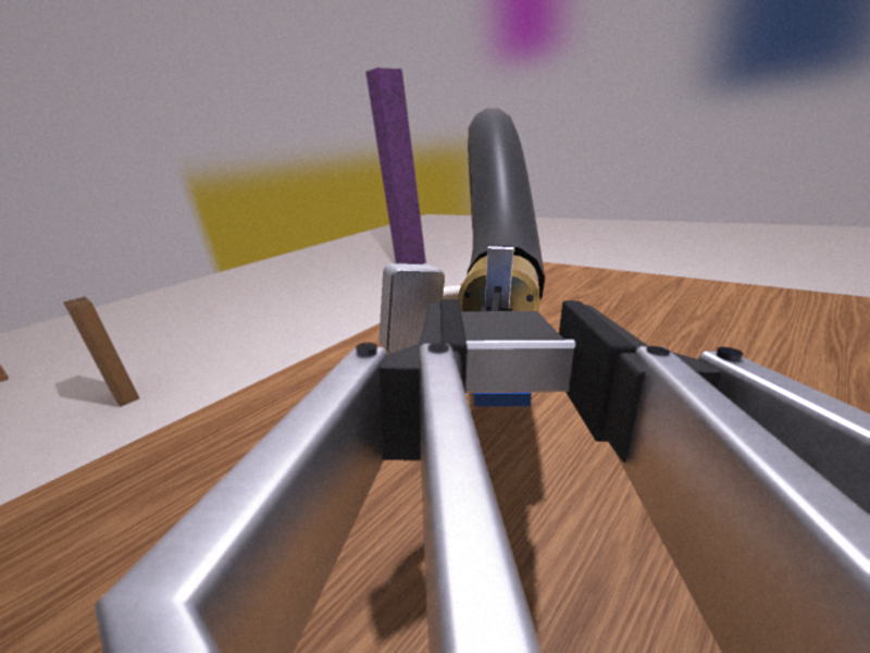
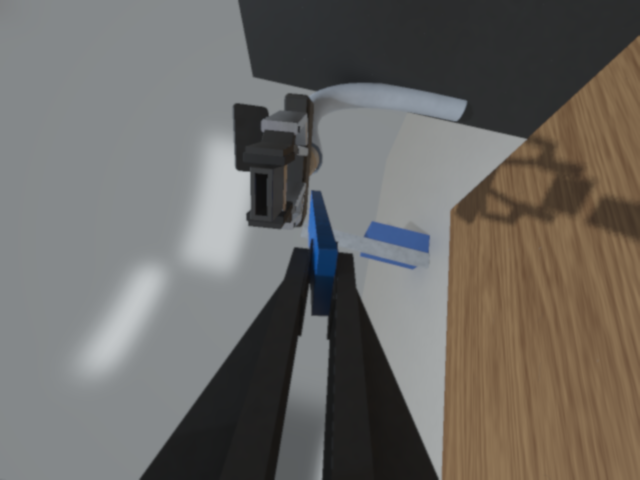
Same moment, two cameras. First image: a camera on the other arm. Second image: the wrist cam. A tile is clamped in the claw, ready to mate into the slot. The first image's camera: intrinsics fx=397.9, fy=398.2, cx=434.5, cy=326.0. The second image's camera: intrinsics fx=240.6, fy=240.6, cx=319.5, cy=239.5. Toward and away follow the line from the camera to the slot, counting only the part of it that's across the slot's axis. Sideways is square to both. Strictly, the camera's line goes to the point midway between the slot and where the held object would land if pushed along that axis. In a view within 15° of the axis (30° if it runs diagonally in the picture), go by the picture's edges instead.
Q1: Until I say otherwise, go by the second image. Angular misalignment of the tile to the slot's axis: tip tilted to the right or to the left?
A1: Left

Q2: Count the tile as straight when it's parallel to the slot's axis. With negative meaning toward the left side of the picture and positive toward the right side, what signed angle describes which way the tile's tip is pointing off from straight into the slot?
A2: -7°
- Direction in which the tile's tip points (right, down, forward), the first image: [0.01, 0.23, -0.97]

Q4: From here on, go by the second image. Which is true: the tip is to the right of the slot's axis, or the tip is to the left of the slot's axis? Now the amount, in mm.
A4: 30.4 mm right

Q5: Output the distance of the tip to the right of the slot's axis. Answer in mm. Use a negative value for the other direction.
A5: 30.4
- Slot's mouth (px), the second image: x=261, y=195
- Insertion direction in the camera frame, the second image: [0.06, -0.35, 0.93]
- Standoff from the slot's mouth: 0.9 mm
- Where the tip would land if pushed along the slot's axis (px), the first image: x=503, y=401
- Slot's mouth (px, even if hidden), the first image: x=495, y=328
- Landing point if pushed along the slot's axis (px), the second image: x=314, y=209
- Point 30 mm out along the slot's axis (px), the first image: x=482, y=304

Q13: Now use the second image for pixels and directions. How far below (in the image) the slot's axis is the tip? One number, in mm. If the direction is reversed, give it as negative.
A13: 7.9

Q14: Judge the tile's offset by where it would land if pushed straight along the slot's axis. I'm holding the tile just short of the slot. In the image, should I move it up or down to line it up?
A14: up
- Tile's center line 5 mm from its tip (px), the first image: x=500, y=395

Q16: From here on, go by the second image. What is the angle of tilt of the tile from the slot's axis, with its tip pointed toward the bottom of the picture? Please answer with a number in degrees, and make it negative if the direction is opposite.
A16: -3

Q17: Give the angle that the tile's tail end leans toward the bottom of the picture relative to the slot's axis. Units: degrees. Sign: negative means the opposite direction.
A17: 3
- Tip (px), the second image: x=314, y=209

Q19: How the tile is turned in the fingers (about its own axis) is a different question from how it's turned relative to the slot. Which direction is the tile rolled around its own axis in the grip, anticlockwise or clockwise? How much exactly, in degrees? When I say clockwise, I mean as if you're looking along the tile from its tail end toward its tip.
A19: 0 degrees
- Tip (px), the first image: x=502, y=400
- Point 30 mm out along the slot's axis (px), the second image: x=242, y=207
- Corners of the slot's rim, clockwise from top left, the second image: x=255, y=173, x=267, y=174, x=267, y=216, x=255, y=215

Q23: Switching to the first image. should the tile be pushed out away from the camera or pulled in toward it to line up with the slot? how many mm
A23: pulled in toward the camera, 30.1 mm

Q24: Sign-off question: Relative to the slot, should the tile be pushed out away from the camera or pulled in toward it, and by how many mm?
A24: In toward the camera, 30.1 mm
